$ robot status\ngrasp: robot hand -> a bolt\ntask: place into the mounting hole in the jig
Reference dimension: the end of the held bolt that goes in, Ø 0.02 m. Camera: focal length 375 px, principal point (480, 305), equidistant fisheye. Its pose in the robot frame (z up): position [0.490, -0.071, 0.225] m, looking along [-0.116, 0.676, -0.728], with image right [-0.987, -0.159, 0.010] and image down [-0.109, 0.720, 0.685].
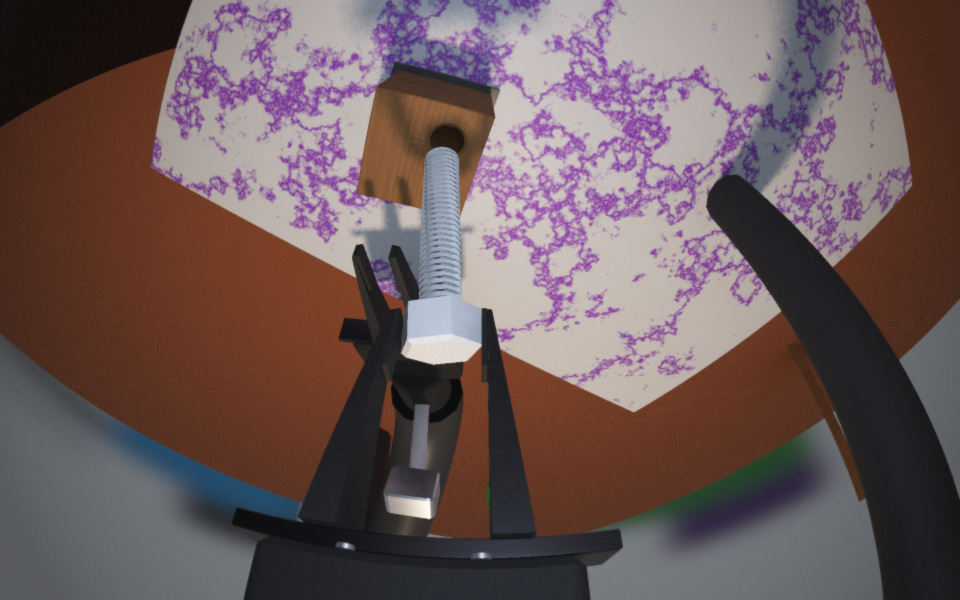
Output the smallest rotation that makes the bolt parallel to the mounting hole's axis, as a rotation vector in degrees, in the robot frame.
[20, 6, 0]
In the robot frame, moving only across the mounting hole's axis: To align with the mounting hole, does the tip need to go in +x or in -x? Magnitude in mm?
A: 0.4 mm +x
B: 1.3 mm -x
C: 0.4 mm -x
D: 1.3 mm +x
B
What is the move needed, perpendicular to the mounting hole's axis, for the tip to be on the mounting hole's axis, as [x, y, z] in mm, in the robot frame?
[-1.3, -7.5, 0.0]
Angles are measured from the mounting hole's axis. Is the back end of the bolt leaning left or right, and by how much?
Right, 7°
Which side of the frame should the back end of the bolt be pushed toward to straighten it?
Left
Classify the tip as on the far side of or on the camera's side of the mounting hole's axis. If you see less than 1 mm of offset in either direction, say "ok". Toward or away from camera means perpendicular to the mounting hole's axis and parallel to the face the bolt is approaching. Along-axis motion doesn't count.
Far side
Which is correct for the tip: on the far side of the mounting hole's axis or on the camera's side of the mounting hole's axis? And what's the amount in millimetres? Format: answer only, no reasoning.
7.6 mm to the far side
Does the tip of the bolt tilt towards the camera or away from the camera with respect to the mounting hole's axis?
Towards
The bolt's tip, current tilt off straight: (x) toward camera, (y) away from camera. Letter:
x
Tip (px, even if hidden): (441, 158)
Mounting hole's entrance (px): (446, 142)
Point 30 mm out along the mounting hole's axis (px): (442, 159)
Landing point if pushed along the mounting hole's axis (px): (443, 153)
